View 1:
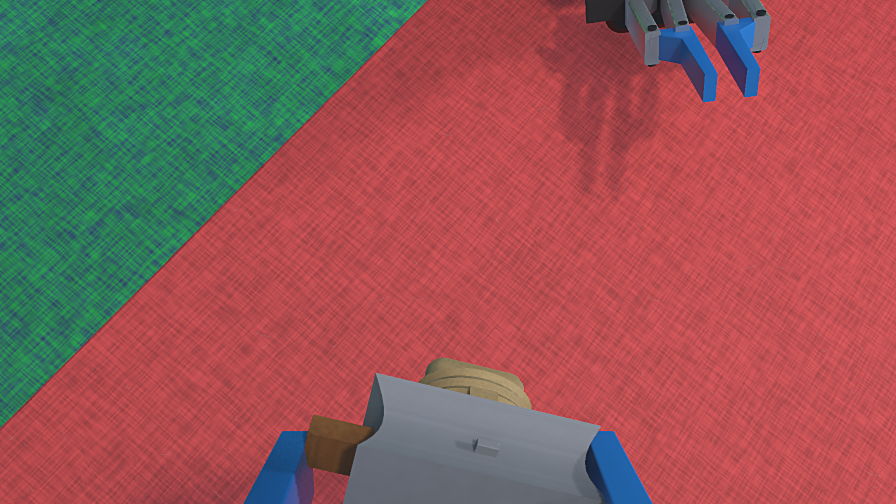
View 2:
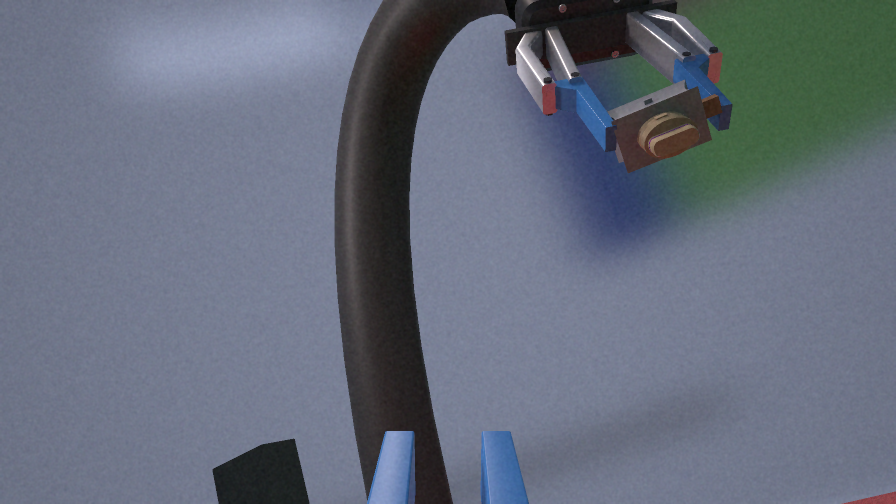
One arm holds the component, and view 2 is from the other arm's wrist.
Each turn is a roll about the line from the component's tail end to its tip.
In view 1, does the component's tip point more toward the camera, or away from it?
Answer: Away
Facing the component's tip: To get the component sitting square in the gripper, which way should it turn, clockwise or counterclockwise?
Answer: Clockwise
